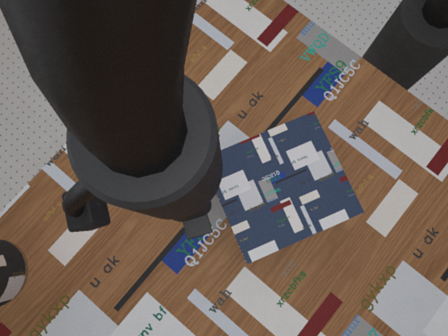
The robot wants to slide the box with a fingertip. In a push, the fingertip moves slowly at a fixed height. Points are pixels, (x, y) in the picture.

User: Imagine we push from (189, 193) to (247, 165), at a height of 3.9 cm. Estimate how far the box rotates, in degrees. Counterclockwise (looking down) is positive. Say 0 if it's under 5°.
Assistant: -20
